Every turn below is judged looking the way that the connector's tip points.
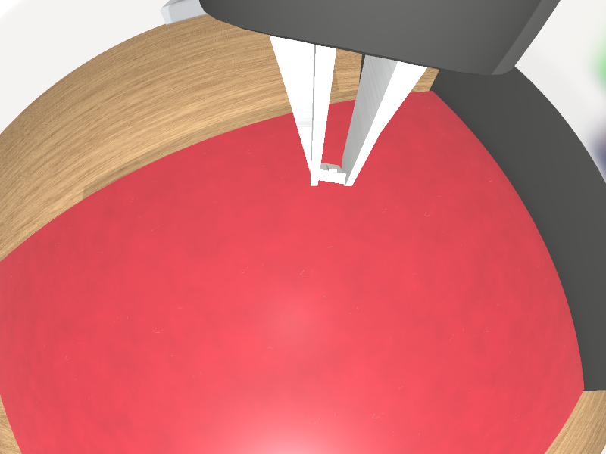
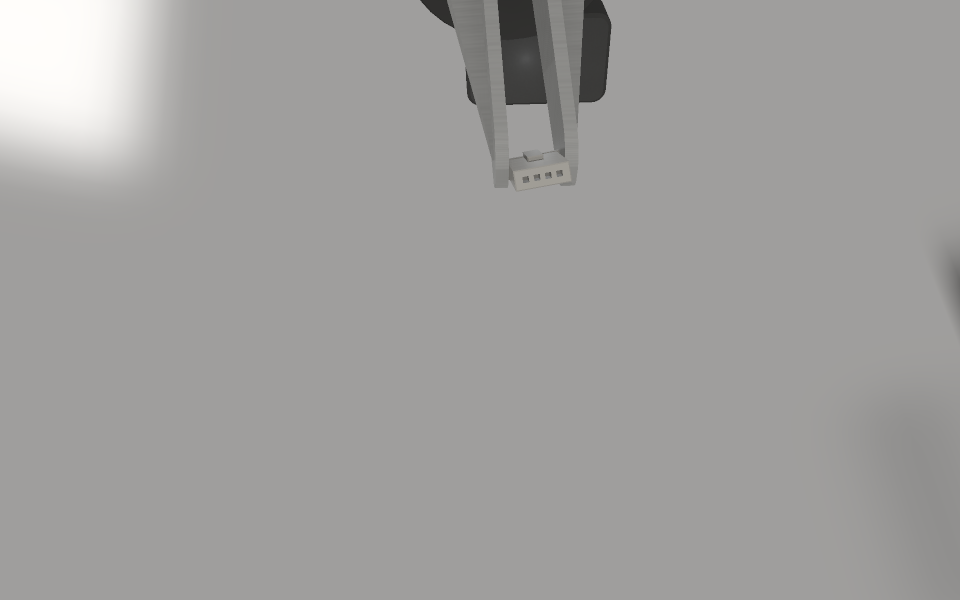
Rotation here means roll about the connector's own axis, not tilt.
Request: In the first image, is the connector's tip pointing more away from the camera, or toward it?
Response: Away

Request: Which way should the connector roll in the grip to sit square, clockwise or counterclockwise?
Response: Counterclockwise
